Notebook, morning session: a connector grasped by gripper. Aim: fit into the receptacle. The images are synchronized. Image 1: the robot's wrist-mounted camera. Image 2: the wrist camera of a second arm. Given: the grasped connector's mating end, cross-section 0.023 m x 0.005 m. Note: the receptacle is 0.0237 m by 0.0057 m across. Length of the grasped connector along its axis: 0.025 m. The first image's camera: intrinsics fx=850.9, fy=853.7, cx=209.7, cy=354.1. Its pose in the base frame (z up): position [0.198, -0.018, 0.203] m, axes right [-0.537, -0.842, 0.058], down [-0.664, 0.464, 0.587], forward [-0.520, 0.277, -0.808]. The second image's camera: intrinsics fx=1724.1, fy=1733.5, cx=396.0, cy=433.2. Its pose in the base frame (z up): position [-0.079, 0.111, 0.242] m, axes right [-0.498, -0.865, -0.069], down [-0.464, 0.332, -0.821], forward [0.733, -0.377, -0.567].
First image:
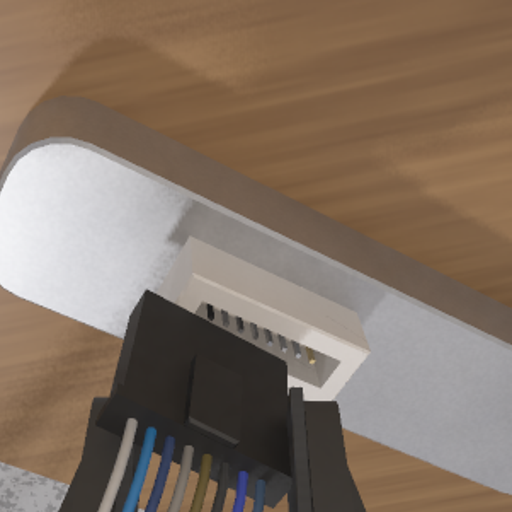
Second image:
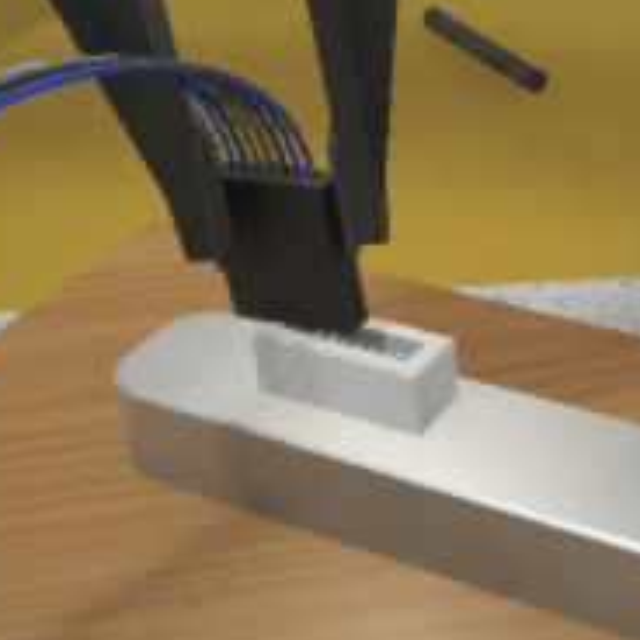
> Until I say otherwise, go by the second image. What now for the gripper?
Tilt the connector's tail end 6° to the right and 3° nearer to the camera, pivoting on its leading end. Move the connector 7.6 mm to the right and 4.0 mm nearer to the camera. Then push it straight in.
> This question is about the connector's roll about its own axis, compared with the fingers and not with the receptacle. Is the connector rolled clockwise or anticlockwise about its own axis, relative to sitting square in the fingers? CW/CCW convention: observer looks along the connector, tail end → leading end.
clockwise
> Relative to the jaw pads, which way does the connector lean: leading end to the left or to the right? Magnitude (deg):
2° right
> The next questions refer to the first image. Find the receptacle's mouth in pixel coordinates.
(264, 346)
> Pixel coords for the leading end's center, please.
(209, 337)
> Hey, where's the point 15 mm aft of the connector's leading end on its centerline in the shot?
(203, 401)
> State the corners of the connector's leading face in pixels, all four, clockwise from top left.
(146, 287), (286, 360), (268, 384), (130, 314)
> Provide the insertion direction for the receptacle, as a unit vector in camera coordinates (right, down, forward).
[-0.06, -0.59, 0.81]
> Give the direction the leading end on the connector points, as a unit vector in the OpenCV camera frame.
[0.05, -0.56, 0.83]
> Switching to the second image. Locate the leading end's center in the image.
(301, 319)
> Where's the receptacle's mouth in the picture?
(352, 335)
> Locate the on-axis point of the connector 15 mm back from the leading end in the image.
(281, 234)
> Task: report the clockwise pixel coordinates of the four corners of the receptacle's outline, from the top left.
(279, 327), (299, 310), (426, 343), (407, 361)
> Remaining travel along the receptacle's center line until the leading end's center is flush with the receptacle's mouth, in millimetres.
1.4 mm
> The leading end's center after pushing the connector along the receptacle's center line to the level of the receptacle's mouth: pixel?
(302, 327)
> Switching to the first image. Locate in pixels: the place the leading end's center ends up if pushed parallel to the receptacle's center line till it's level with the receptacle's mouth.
(208, 332)
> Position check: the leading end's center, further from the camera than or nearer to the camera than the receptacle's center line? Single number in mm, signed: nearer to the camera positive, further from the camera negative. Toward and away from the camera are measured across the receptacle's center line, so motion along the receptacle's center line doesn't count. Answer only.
4.0
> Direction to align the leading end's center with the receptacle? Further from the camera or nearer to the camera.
further
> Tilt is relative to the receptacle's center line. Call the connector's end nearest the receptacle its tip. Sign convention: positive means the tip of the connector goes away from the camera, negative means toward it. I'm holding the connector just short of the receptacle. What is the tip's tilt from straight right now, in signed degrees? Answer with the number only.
3
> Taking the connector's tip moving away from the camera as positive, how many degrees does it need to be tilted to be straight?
-3°
